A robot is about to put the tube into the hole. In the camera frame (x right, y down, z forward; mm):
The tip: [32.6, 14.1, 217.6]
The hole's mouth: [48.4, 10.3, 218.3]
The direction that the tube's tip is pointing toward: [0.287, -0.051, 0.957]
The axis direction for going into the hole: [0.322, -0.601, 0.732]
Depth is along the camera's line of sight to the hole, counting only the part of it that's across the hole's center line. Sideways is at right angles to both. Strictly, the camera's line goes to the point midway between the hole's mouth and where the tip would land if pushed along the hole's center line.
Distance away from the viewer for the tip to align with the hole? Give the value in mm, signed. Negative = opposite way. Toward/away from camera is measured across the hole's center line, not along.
-3.7
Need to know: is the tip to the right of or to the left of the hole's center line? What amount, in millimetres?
left, 13.8 mm
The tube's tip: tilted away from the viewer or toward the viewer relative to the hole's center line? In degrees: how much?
away, 34 deg
